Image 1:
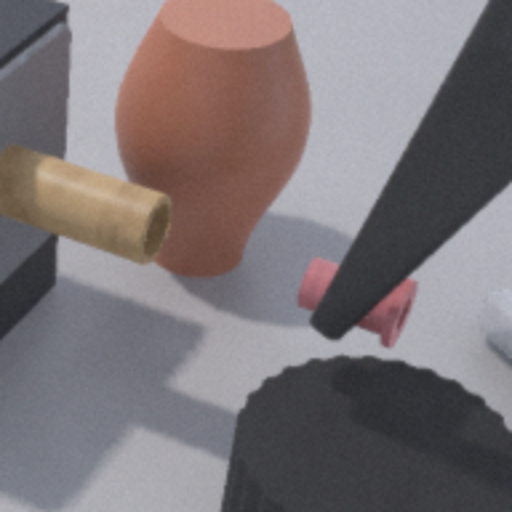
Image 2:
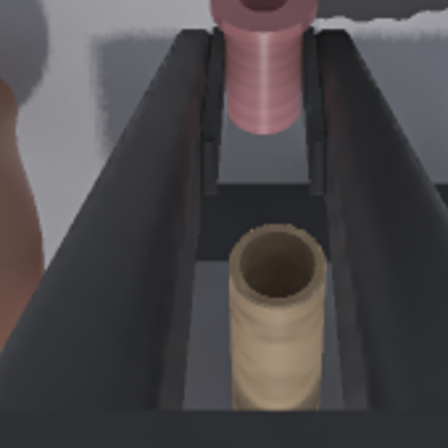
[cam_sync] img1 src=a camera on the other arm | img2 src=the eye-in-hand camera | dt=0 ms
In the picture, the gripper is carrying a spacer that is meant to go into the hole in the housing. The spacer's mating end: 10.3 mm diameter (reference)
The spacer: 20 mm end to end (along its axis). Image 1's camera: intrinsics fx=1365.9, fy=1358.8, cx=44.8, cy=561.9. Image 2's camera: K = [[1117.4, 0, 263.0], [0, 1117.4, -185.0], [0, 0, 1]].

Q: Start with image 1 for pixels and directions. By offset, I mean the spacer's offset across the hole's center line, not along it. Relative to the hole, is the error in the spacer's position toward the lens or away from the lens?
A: Away from the lens

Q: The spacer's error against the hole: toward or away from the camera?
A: Away

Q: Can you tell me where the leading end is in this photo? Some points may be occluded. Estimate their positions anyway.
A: (307,282)

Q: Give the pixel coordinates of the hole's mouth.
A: (156,230)

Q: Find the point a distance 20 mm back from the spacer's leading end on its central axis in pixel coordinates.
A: (402,314)

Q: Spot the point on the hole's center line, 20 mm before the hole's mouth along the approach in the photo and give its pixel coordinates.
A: (245,261)

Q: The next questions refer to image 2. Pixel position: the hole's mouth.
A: (277,263)

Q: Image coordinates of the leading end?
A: (263,105)

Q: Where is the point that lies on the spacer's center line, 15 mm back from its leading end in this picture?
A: (263,24)

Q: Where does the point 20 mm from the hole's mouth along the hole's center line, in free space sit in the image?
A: (278,176)

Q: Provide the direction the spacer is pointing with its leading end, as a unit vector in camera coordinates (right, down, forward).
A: [0.00, 0.84, 0.54]

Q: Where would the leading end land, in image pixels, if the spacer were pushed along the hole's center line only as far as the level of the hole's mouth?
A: (263,255)

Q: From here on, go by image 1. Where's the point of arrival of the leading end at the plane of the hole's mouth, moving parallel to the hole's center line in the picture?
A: (160,231)
